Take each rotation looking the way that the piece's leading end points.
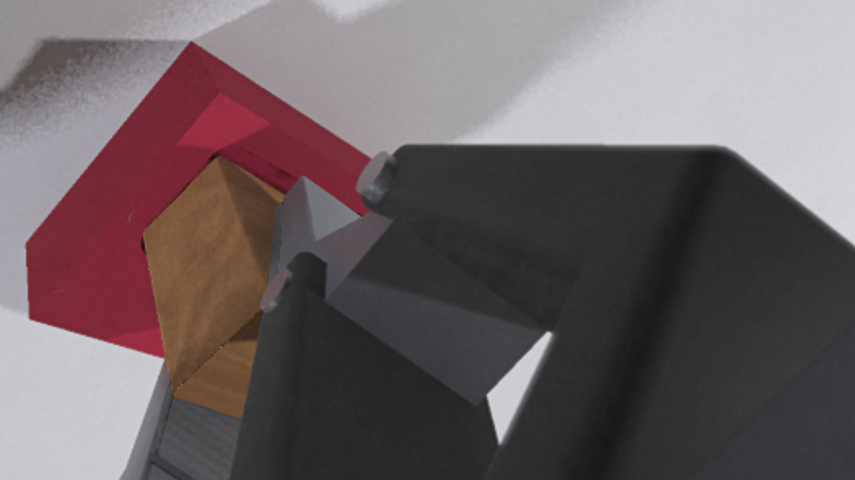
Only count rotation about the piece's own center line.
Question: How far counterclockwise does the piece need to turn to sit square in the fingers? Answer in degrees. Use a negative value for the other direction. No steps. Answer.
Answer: 6
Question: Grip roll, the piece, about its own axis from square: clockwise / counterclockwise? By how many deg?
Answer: 6° clockwise
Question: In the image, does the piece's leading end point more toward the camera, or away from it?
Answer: away
